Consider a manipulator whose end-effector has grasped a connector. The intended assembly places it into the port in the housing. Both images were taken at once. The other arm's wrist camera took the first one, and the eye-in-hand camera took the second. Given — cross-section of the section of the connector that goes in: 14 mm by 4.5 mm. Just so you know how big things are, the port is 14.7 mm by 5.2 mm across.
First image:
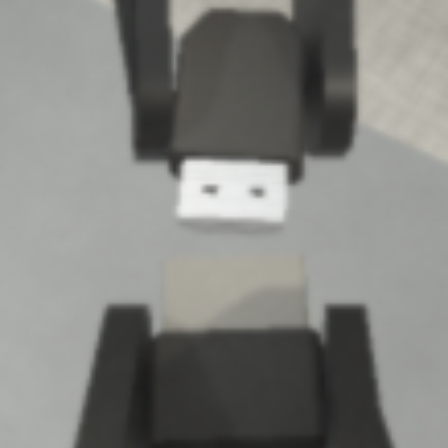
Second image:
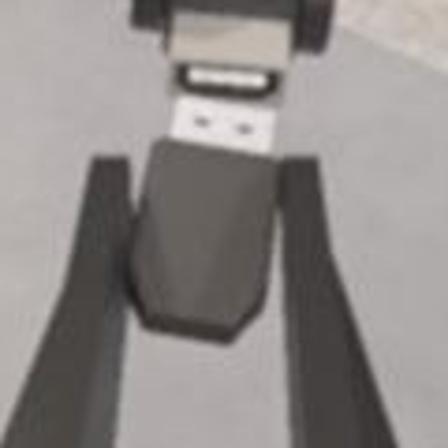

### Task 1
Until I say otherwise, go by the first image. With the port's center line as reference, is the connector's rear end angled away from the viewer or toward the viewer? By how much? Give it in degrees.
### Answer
away, 4.7°

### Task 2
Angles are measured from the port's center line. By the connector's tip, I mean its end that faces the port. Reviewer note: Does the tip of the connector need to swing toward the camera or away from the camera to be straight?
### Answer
The tip needs to swing 4.7° away from the camera.

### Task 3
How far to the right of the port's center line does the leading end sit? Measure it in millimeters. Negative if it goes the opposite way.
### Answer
0

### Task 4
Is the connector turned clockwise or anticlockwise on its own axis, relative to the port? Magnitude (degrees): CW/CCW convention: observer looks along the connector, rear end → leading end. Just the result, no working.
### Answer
clockwise, 1.3°

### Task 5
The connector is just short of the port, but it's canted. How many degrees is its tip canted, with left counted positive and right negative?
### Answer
+5.3°

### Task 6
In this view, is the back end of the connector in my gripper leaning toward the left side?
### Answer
No
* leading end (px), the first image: (231, 227)
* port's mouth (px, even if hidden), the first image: (232, 269)
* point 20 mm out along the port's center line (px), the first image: (228, 134)
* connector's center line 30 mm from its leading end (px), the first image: (244, 47)
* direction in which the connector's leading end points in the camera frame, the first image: [-0.05, 0.78, -0.63]
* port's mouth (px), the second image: (227, 83)
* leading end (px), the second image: (225, 112)
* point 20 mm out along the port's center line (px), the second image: (221, 186)
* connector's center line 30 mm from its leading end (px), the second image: (193, 293)
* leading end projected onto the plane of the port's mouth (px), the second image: (227, 83)
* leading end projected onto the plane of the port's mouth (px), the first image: (232, 269)
